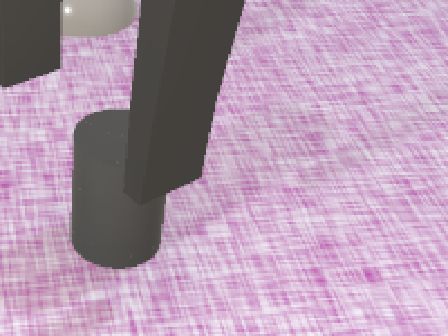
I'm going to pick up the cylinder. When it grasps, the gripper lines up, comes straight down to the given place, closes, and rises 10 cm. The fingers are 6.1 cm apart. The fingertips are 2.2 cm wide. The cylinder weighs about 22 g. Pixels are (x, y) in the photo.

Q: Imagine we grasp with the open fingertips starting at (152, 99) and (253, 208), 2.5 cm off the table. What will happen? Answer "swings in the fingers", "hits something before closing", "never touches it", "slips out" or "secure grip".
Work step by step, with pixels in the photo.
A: Way in: clear.
Between the pads: nothing. They close 0.3 cm to the side of it.
Answer: never touches it
